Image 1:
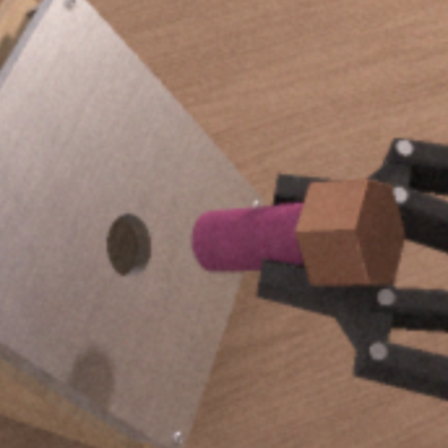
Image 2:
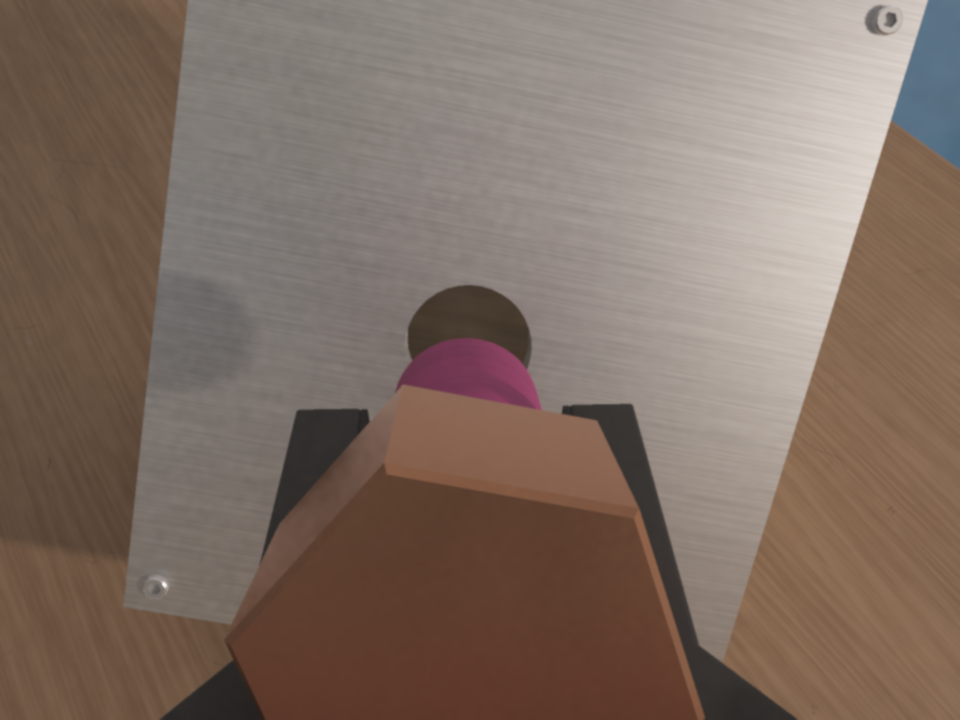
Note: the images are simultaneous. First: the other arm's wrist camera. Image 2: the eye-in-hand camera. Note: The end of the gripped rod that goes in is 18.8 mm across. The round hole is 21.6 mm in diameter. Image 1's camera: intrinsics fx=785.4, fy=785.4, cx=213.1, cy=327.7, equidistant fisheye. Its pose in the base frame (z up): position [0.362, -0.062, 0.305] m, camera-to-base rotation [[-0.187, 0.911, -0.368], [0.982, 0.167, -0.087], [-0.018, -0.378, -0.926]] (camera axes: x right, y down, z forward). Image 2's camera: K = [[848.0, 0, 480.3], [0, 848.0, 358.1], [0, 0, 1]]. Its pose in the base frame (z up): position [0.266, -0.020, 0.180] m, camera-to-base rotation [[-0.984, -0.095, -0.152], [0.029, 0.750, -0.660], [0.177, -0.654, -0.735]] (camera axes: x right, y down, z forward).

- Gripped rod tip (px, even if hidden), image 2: (465, 404)
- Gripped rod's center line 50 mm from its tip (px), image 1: (351, 234)

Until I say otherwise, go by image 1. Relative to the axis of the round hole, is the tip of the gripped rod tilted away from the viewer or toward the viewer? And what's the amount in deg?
0 degrees
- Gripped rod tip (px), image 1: (206, 241)
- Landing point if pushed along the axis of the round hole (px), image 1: (127, 246)
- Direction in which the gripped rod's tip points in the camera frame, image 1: [-0.78, -0.02, 0.62]
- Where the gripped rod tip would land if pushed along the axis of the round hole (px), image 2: (464, 343)
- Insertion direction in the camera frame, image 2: [-0.02, -0.25, 0.97]
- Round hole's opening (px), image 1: (129, 245)
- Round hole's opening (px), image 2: (468, 347)
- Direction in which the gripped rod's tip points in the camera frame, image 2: [-0.02, -0.25, 0.97]
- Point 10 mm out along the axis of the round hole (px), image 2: (469, 362)

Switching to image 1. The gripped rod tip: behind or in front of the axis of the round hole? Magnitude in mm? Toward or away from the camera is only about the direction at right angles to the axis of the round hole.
In front, 1 mm
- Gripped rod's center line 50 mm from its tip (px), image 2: (468, 606)

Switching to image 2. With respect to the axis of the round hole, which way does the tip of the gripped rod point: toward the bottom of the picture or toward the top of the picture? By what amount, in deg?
0 degrees
